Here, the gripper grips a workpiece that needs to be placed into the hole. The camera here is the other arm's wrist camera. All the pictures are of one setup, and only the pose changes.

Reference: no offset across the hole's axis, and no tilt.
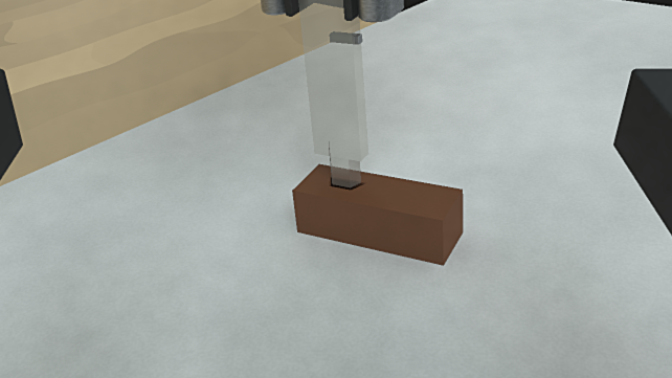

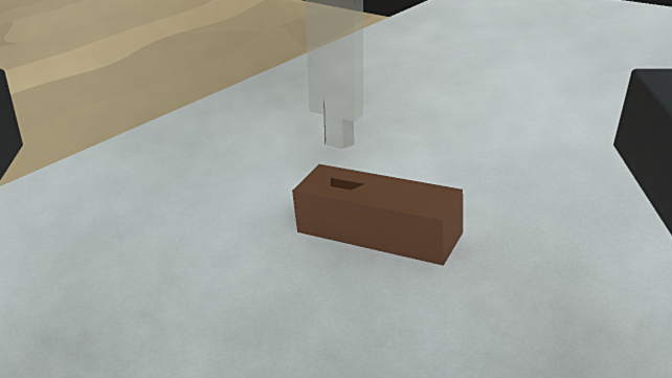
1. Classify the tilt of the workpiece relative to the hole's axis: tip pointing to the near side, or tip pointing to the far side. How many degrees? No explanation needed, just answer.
0°
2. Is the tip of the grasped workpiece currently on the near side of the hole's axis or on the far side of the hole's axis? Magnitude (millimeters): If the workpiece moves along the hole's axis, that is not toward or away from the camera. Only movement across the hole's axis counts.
far side, 3.6 mm
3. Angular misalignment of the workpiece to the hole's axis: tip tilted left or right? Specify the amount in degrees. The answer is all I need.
left, 4°
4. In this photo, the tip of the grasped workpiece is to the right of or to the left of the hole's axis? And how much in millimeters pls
left, 1.1 mm
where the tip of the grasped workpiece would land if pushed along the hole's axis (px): [339, 177]
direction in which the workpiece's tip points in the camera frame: [0.03, 0.90, 0.44]
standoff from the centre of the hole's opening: 10.6 mm

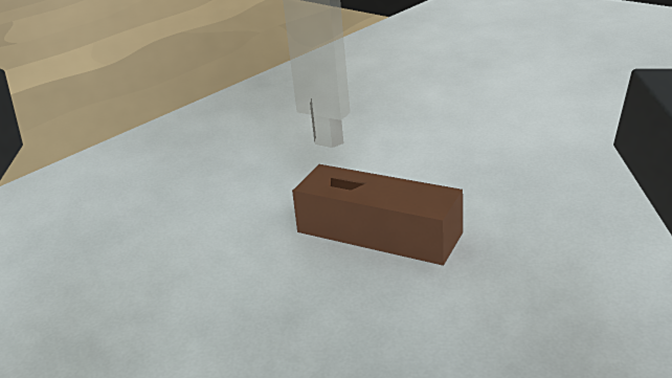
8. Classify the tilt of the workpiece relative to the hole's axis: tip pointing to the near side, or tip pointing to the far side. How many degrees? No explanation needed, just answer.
0°
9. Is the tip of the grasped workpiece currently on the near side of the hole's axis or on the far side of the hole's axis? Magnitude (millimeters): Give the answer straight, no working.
far side, 3.4 mm
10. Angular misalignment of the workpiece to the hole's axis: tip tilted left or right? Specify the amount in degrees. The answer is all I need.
right, 1°
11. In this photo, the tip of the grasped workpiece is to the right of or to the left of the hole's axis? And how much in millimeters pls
left, 3.8 mm
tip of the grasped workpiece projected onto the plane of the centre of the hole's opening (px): [330, 178]
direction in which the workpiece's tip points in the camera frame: [0.10, 0.89, 0.44]
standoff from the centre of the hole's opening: 11.2 mm

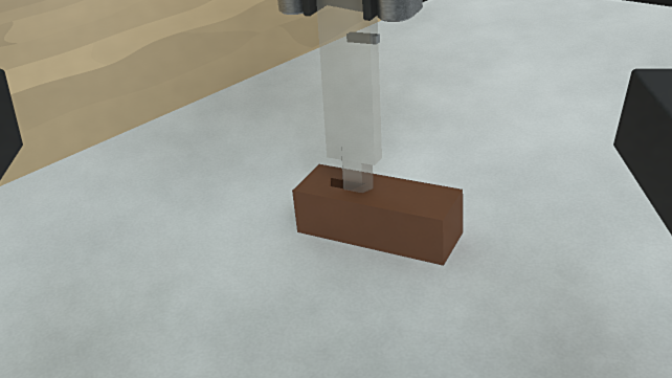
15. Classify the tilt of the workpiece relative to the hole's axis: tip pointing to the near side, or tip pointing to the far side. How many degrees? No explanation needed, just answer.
near side, 3°
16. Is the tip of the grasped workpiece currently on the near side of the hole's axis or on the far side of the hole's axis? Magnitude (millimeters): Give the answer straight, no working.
near side, 3.6 mm
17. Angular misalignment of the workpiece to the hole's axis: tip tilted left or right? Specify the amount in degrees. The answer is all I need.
left, 2°
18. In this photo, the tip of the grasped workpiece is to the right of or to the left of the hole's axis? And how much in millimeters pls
right, 3.1 mm
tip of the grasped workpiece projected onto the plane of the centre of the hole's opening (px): [355, 189]
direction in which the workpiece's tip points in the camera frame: [0.06, 0.92, 0.39]
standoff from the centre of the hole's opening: 0.3 mm
